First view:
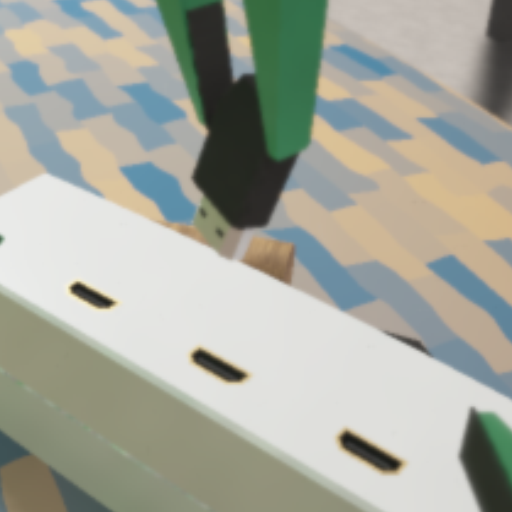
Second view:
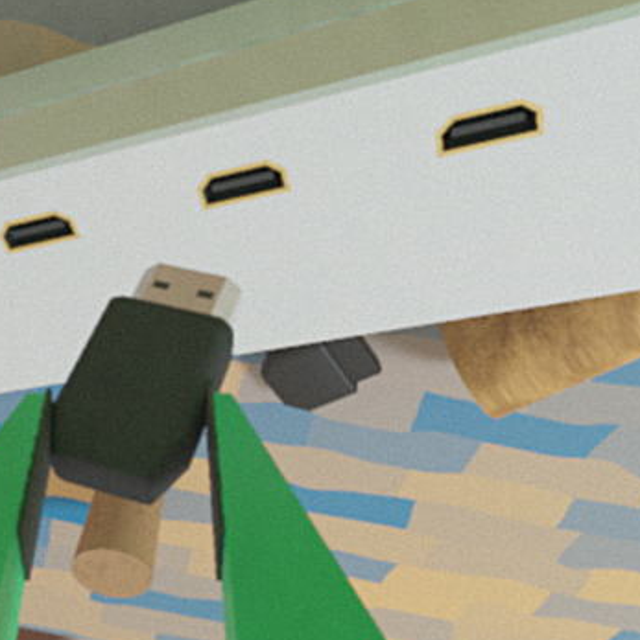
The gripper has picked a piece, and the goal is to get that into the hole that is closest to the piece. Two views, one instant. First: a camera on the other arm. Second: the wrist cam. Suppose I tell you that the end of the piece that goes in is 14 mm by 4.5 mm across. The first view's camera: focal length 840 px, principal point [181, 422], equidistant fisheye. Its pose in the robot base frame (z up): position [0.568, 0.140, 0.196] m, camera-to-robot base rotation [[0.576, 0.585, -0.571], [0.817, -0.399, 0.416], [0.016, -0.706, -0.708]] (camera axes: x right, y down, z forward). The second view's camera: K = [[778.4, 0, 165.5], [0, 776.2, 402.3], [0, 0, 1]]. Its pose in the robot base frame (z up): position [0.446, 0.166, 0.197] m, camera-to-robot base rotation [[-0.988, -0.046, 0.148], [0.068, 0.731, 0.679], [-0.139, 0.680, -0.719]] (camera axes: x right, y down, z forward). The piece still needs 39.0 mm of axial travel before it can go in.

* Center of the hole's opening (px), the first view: [216, 366]
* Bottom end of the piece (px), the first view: [214, 238]
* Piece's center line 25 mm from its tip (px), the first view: [256, 132]
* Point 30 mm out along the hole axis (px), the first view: [223, 258]
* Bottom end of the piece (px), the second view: [193, 280]
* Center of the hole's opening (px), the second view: [241, 184]
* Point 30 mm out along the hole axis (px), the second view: [228, 278]
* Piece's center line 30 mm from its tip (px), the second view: [113, 454]
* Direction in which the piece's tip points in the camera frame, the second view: [0.33, -0.77, 0.54]
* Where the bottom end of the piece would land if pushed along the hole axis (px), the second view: [219, 153]
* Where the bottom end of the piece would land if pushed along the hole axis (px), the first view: [206, 385]
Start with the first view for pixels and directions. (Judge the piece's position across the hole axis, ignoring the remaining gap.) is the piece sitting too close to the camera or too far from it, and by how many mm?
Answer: too close to the camera, 6.7 mm
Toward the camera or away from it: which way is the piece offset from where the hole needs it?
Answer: Toward
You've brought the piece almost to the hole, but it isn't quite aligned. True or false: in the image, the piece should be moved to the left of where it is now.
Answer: False
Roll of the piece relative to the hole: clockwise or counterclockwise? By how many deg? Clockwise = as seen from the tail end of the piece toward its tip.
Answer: Clockwise, 18 degrees
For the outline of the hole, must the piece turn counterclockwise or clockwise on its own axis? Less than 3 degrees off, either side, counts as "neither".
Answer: Counterclockwise
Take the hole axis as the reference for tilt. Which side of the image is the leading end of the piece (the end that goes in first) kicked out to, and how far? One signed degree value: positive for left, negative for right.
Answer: 16°
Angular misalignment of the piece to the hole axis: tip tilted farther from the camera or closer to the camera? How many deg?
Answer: Farther, 4 degrees
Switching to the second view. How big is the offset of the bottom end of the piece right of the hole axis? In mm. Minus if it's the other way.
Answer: -4.8
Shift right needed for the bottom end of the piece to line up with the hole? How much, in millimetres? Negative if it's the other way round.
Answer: 4.8
